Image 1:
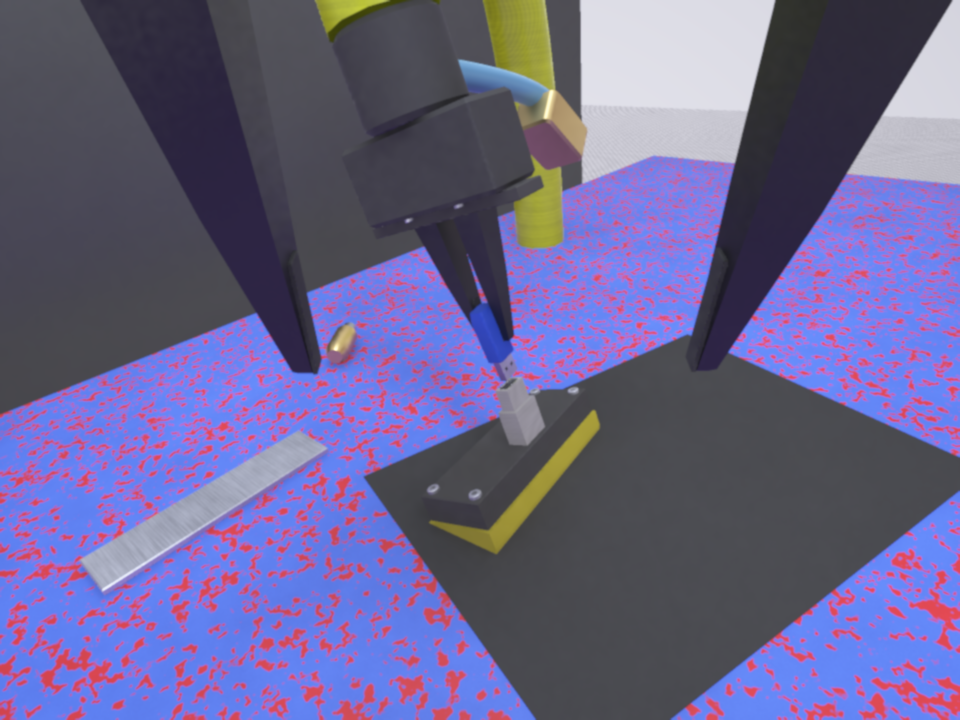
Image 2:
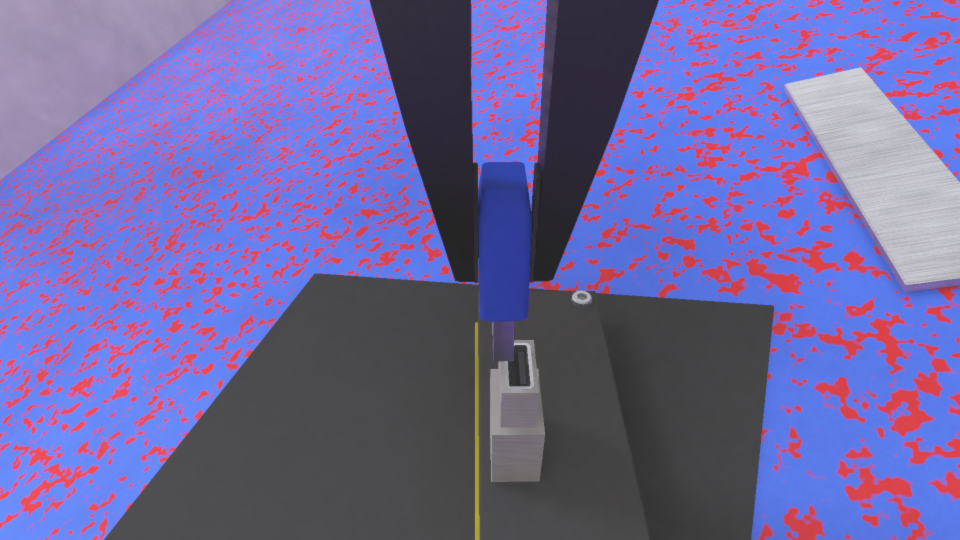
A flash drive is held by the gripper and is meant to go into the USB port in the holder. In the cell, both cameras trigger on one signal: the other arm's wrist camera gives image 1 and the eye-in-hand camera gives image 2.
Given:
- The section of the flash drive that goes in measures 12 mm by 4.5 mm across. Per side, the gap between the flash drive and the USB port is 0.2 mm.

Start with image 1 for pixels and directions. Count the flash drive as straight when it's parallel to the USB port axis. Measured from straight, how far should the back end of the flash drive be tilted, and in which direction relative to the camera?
4.6°, away from the camera
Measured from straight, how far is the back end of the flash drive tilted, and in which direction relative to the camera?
4.6°, toward the camera
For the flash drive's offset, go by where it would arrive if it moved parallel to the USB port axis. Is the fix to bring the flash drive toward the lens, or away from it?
Away from the lens, 3.4 mm.
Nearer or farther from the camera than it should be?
nearer
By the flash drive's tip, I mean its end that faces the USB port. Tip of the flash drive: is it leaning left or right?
Right.
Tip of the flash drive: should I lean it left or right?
Left.
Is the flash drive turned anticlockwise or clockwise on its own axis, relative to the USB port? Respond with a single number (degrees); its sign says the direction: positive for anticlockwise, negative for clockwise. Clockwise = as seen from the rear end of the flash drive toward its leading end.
0.0
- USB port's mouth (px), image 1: [508, 383]
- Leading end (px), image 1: [509, 375]
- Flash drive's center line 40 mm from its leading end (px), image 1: [481, 311]
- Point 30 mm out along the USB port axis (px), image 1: [491, 334]
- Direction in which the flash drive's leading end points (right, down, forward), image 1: [0.38, 0.84, 0.39]
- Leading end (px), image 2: [502, 343]
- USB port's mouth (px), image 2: [518, 365]
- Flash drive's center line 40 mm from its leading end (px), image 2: [504, 183]
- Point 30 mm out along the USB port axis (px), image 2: [524, 266]
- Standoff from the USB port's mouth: 6.1 mm
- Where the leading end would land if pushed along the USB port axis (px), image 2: [501, 361]
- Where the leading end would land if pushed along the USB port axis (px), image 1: [513, 384]
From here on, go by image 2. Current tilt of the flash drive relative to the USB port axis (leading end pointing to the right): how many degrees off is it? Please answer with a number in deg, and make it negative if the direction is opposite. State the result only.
1.0
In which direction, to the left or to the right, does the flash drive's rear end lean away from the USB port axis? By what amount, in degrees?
Left, 1.0 degrees
